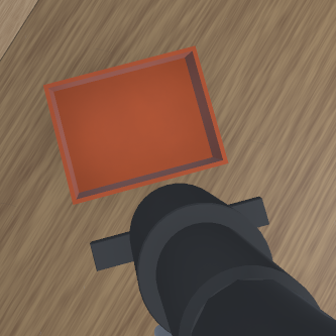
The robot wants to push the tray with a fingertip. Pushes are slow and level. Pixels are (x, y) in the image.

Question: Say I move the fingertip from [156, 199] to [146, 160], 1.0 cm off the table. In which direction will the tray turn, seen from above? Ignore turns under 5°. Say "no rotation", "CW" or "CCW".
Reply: no rotation
